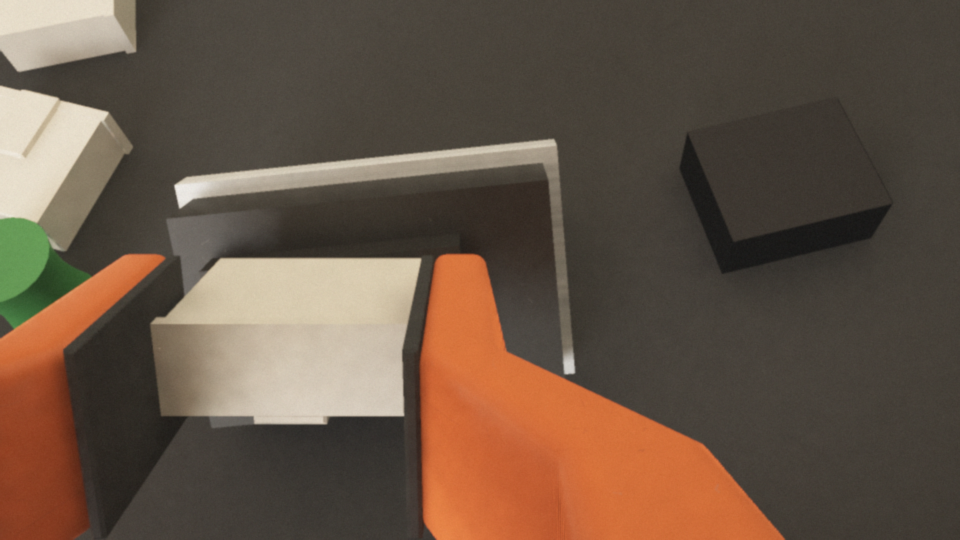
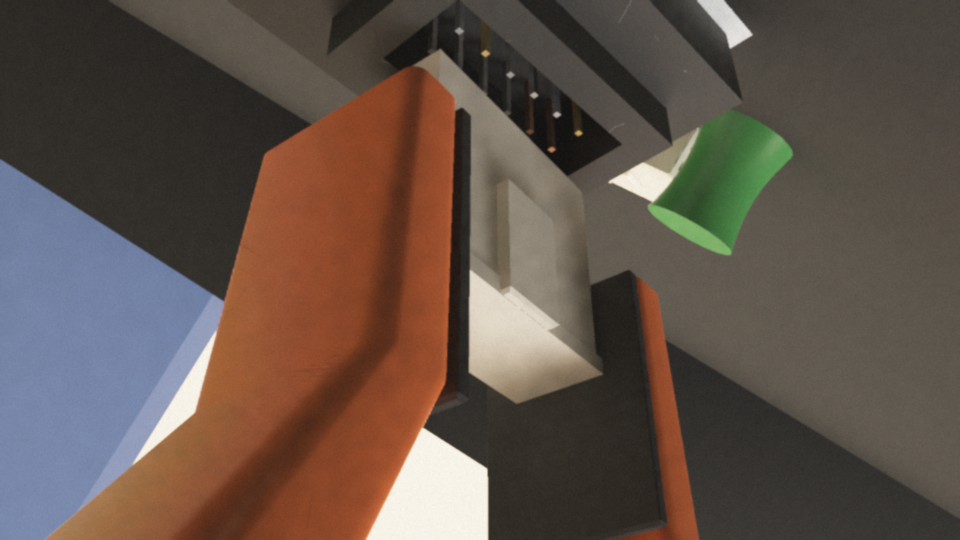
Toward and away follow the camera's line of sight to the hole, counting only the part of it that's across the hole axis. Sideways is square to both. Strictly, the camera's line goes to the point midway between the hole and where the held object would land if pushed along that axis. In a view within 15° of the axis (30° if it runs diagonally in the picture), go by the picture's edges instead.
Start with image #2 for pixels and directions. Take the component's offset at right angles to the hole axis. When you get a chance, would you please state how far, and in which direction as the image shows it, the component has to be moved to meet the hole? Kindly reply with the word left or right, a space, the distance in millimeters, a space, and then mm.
right 3.5 mm
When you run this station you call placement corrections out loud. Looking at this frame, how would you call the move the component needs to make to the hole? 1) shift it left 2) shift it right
2
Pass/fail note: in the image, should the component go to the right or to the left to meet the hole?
To the right
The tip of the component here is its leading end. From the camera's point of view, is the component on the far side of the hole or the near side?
The far side
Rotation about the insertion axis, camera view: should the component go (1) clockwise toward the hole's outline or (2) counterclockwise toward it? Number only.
2
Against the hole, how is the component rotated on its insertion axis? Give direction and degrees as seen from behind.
Clockwise 6°
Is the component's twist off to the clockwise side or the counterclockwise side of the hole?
clockwise
